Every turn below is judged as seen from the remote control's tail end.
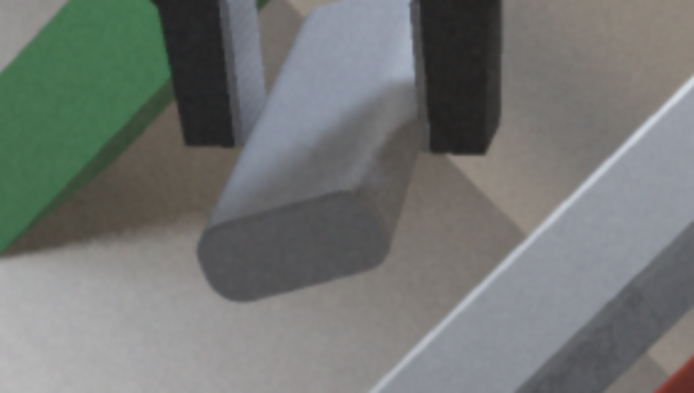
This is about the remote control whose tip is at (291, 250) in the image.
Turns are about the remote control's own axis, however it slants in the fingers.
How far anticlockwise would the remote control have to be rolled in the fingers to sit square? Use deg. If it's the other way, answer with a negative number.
16

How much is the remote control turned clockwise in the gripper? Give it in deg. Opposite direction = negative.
16
